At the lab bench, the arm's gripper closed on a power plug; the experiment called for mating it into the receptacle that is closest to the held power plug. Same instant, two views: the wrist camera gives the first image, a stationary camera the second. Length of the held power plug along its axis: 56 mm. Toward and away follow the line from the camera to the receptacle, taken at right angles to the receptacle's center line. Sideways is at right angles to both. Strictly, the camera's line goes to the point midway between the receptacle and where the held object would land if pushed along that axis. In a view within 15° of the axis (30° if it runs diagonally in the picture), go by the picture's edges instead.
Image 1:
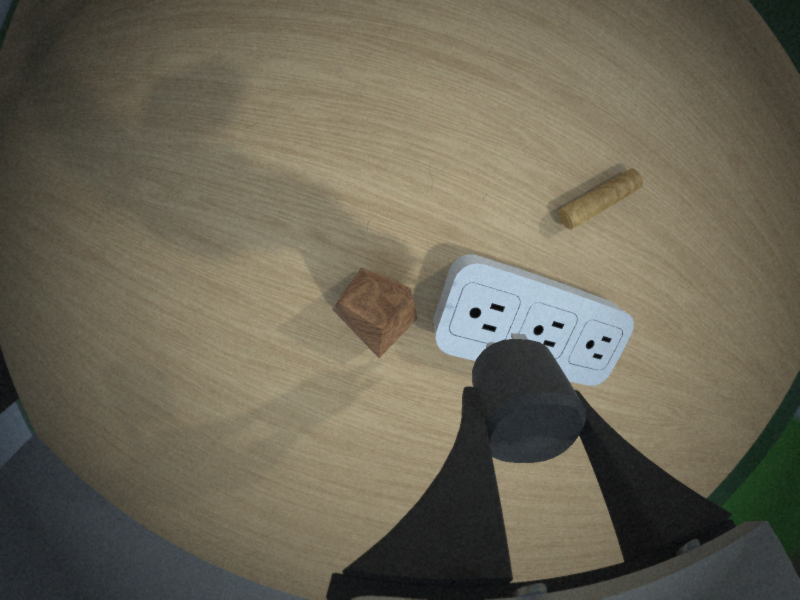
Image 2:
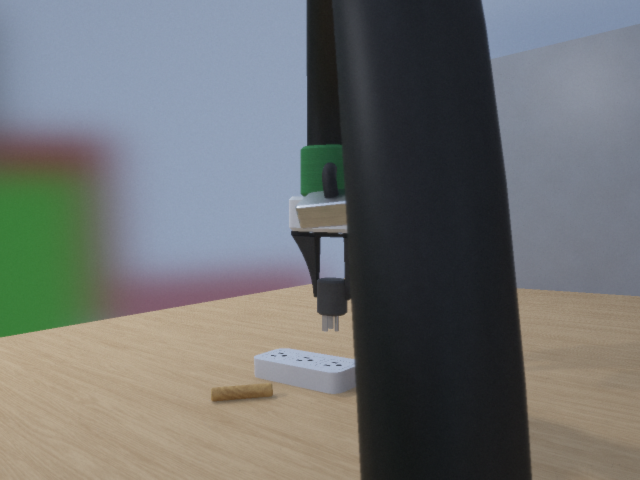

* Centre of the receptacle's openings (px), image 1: (485, 315)
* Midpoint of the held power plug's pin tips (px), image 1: (503, 346)
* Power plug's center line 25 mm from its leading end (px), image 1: (516, 378)
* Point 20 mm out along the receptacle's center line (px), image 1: (493, 331)
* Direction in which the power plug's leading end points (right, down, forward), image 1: [0.10, -0.34, 0.93]
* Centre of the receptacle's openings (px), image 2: (334, 364)
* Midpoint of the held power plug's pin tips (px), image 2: (332, 330)
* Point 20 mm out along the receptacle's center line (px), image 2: (333, 346)
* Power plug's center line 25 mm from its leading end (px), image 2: (332, 307)
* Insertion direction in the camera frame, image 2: [0.05, 1.00, 0.05]
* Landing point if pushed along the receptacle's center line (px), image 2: (333, 364)
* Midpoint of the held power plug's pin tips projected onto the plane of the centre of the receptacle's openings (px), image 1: (486, 313)

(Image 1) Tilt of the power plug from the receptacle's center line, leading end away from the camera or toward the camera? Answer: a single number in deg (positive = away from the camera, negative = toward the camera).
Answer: 2

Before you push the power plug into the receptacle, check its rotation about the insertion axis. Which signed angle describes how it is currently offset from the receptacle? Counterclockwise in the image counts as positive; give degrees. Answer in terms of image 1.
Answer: +12°

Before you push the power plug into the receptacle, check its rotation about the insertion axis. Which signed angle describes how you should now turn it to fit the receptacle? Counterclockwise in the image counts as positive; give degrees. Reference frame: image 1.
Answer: -12°

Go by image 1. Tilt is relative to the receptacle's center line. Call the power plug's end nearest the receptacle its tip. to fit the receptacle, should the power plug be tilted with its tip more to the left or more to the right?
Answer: left

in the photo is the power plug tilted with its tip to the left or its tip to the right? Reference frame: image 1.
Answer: right

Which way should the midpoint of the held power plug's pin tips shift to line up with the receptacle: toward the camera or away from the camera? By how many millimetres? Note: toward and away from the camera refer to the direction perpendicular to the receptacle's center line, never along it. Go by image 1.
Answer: Away, 0.7 mm

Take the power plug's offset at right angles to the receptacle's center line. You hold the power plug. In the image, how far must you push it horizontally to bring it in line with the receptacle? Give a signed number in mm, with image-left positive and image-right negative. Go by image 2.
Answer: -1.2 mm

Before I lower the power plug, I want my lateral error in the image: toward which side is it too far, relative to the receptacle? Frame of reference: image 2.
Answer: The left.
